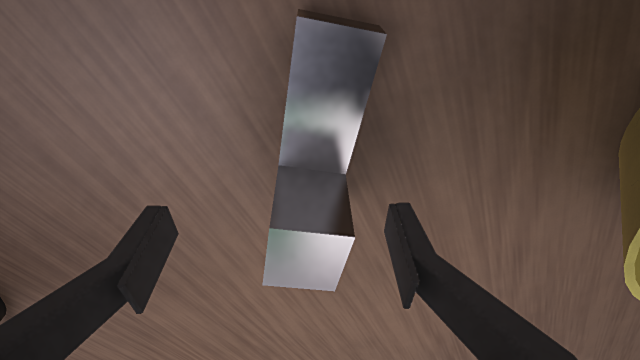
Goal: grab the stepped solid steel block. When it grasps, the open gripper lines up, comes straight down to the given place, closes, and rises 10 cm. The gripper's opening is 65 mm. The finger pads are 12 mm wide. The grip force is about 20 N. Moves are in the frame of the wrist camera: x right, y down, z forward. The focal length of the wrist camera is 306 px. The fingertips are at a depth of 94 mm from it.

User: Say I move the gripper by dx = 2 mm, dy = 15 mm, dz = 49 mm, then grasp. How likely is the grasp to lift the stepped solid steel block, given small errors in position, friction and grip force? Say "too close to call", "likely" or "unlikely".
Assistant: likely

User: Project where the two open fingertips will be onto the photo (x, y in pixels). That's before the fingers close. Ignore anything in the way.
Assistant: [228, 237] and [367, 235]

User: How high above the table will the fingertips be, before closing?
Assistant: 23 mm

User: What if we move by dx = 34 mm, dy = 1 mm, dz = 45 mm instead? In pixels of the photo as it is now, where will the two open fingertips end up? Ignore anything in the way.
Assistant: [297, 208] and [439, 206]

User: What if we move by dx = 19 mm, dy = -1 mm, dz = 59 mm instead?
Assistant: [268, 202] and [397, 200]

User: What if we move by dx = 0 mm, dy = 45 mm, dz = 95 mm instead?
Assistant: [247, 272] and [353, 270]

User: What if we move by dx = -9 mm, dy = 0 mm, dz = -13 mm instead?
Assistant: [117, 226] and [363, 223]

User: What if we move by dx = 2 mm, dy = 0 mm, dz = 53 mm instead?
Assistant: [230, 205] and [365, 203]

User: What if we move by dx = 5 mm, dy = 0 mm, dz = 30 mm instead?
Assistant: [221, 210] and [382, 208]

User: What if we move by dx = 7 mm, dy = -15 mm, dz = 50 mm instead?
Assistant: [239, 174] and [377, 173]
